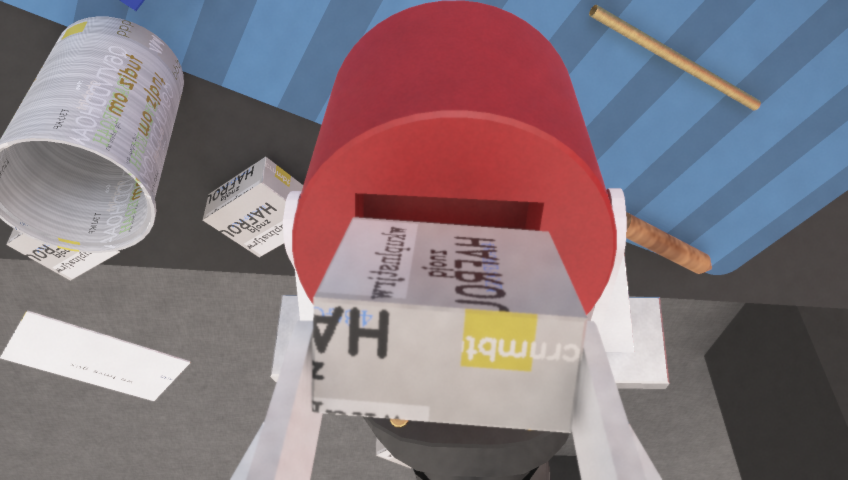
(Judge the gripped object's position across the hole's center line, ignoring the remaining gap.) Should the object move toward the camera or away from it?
away
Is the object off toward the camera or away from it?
toward
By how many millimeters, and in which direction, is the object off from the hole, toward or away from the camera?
2 mm toward the camera
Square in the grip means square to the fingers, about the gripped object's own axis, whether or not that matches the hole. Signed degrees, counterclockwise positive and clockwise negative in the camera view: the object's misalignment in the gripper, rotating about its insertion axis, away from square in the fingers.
-4°
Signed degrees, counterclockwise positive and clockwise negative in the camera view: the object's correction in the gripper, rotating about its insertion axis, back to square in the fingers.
4°
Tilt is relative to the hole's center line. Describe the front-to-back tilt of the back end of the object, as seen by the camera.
Leaning toward the camera
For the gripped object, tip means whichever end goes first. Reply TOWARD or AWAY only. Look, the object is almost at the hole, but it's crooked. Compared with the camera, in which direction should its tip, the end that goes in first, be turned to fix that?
TOWARD
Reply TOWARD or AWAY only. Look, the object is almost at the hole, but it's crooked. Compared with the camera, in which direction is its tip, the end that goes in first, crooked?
AWAY
